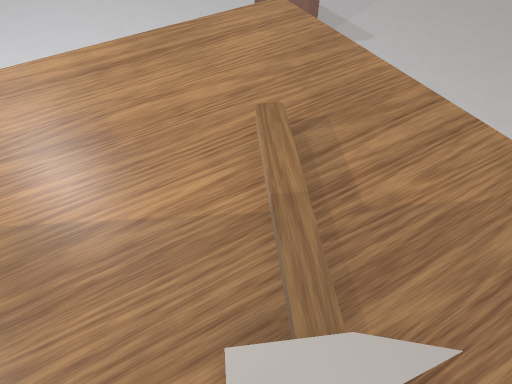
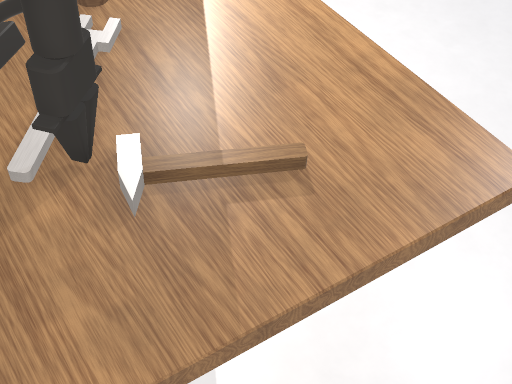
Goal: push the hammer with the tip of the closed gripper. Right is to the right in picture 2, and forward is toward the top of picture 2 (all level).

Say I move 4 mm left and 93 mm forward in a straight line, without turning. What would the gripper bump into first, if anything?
Nothing
